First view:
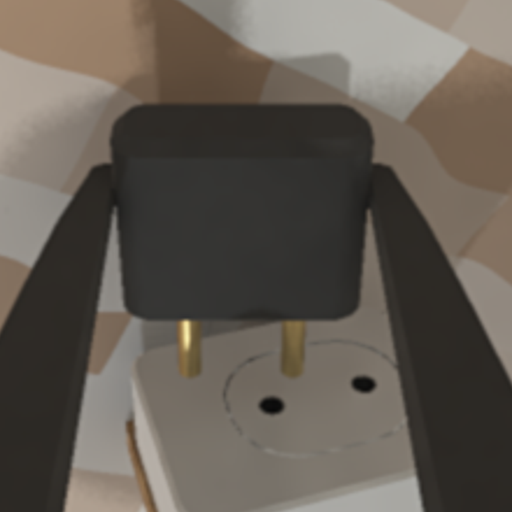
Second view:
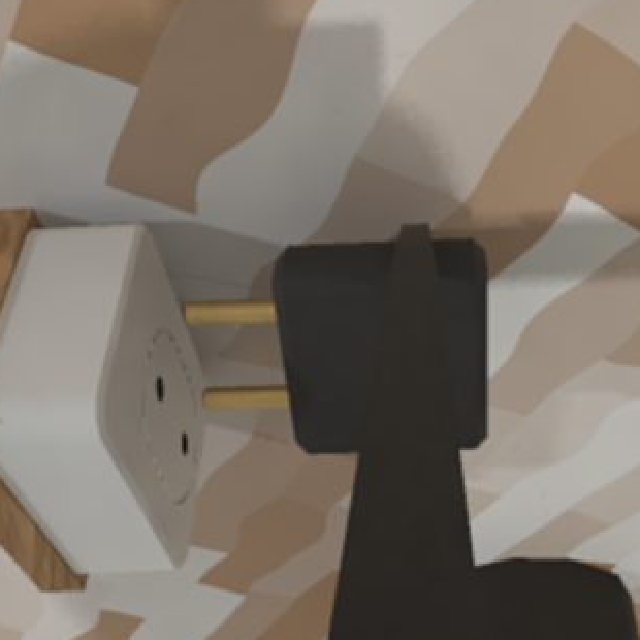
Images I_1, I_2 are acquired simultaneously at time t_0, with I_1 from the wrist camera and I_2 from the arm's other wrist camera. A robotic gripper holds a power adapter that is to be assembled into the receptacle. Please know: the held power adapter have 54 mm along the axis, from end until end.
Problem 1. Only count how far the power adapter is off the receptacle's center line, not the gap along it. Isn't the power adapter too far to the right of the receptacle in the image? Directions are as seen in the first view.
No

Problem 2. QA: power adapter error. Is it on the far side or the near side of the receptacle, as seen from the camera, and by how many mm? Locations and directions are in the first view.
Near side, 3 mm

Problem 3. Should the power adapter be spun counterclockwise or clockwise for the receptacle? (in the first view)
Counterclockwise
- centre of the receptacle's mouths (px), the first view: (318, 394)
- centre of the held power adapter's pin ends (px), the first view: (241, 371)
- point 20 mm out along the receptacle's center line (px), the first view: (322, 314)
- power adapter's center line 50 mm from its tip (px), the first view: (241, 141)
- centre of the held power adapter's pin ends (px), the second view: (195, 357)
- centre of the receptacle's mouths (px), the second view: (172, 417)
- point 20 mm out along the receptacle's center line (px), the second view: (274, 412)
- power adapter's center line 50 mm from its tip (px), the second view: (465, 348)
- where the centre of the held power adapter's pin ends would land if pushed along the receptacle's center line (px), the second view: (154, 359)
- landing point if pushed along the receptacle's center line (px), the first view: (241, 401)

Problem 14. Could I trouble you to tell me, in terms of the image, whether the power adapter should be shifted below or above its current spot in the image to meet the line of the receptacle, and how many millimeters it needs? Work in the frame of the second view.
Below, 11 mm

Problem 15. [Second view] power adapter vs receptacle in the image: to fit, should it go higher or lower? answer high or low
low

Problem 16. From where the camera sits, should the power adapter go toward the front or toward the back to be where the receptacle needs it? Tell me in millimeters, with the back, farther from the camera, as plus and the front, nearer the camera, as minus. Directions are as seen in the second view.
+10 mm

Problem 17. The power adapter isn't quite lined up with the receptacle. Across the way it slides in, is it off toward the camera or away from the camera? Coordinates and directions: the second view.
toward
